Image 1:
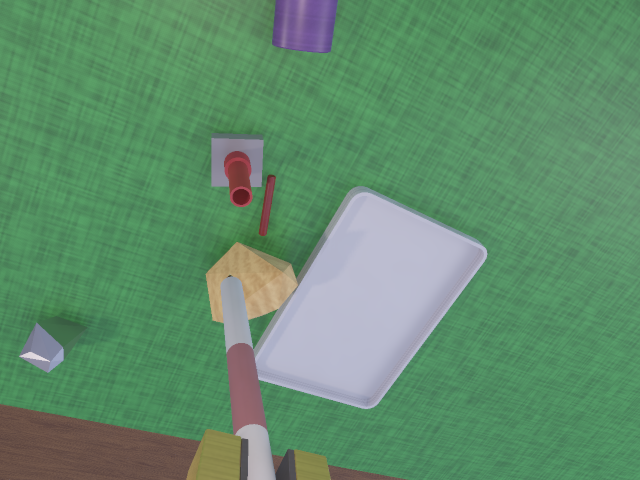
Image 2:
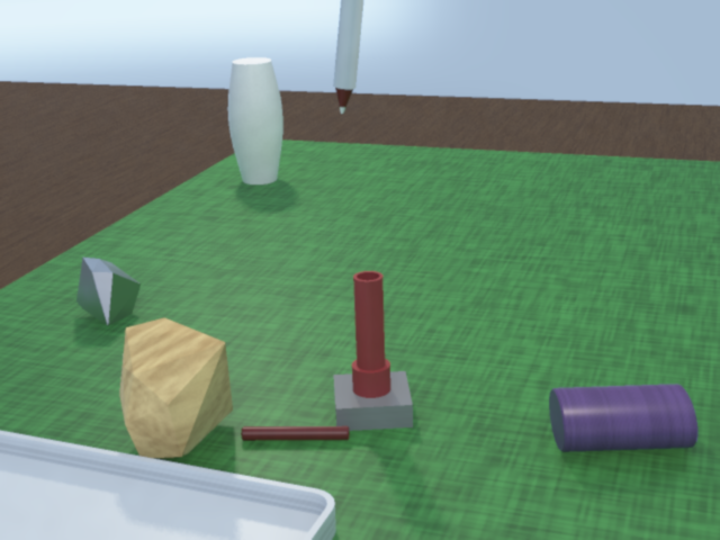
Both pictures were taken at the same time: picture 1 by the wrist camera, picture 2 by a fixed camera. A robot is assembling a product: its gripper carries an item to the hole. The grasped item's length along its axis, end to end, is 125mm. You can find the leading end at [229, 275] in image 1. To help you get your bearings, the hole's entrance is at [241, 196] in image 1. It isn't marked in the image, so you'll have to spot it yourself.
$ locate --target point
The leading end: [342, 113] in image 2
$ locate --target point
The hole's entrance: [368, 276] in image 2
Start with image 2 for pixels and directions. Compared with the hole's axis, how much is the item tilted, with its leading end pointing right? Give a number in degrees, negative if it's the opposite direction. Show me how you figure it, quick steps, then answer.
Leading end at [342, 113]
30 mm back along its center line: [349, 33]
If it were straight, that would be at [338, 32]
The difference has a component of 10.5 px right
At about 2.73 px/mm, that's 10.5 / 2.73 = 3.8 mm
Its back end leans asin(3.8 / 30) = 7° that way, so its leading end points left
So: -7
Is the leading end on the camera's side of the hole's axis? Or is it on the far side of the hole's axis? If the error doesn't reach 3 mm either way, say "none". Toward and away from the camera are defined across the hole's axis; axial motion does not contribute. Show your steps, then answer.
Image 2: leading end at [342, 113], hole at [368, 276]
Image 1: leading end at [229, 275], hole at [241, 196]
Let g be the gap along the axis, d the offset away from image 2's camera, and s the offset to the right in image 2
s ≈ -7.8 mm
In image 2 it looks 61.6 mm out along the axis: 0.93 g + 0.36 d = 61.6
In image 1 it looks -8.4 mm across the axis (right is positive): -0.99 d + 0.17 s = -8.4
Solving: g = 63.5 mm, d = 7.1 mm
So: Far side
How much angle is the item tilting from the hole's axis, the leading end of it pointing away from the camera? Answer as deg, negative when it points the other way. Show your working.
If it were straight, the item would be seen about 78° from end-on
It's seen about 77° from end-on
Its back end leans 78 - 77 = 1° towards the camera, so its leading end points away from the camera
So: 1
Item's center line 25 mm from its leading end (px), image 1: [233, 304]
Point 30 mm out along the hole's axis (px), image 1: [244, 223]
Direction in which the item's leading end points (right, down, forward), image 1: [-0.22, -0.35, 0.91]
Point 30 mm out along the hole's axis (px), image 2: [365, 202]
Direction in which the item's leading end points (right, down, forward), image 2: [-0.09, 0.92, 0.37]
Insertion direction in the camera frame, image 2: [0.03, 0.93, 0.36]
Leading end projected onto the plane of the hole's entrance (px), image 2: [348, 270]
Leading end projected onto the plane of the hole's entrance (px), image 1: [226, 209]
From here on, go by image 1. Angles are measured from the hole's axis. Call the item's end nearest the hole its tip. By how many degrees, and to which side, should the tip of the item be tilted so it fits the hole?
2° to the right
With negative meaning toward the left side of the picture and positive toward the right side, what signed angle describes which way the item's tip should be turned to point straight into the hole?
+2°
